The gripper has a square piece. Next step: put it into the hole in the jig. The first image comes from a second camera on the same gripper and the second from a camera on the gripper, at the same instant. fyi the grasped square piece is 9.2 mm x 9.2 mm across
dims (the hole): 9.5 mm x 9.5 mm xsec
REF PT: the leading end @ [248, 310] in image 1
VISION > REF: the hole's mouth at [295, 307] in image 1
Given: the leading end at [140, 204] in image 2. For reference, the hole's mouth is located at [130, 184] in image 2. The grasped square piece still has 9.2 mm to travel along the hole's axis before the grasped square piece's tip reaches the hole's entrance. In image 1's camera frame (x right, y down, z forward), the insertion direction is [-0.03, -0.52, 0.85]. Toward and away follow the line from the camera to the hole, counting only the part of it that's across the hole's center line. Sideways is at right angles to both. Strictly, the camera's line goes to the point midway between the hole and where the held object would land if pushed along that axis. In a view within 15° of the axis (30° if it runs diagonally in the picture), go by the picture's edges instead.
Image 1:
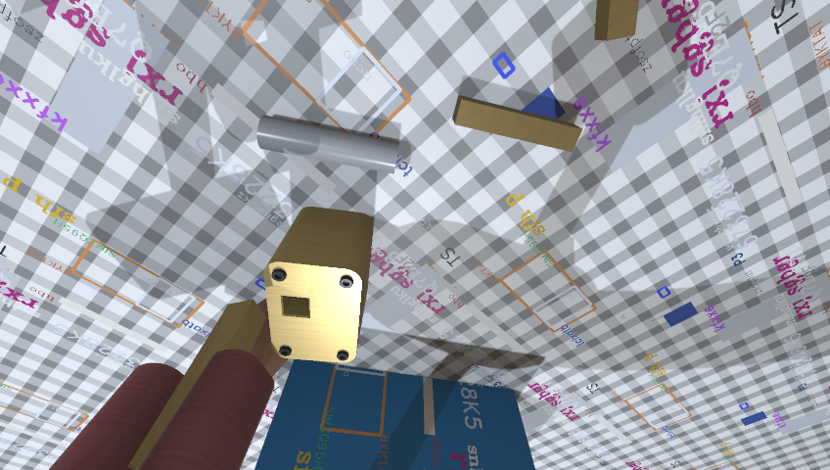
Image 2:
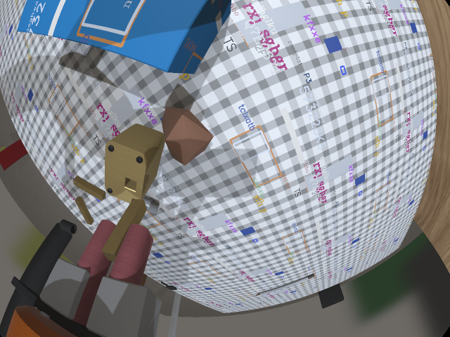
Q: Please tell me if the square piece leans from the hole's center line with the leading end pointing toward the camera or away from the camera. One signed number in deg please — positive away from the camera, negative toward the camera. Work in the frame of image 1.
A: -2
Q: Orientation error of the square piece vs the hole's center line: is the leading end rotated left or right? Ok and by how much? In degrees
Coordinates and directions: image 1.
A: left, 1°
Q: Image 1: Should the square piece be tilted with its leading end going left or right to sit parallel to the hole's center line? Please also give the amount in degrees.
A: right, 1°
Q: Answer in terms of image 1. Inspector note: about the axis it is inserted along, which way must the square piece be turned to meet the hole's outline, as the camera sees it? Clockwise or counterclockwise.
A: clockwise
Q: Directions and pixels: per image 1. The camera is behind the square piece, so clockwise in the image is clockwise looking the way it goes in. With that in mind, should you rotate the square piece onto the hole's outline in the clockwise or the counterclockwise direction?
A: Rotate it in the clockwise direction.
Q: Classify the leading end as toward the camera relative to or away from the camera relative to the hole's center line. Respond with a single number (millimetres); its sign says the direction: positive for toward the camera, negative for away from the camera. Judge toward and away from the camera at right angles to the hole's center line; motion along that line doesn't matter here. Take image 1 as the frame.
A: 0.6
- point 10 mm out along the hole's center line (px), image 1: [287, 327]
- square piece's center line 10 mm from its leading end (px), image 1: [235, 333]
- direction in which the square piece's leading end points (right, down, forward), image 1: [-0.03, -0.55, 0.83]
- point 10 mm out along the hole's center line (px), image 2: [124, 192]
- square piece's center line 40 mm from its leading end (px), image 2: [116, 246]
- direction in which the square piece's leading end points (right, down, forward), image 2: [0.02, -0.46, 0.89]
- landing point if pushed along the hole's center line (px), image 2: [144, 196]
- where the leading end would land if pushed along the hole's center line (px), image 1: [258, 292]
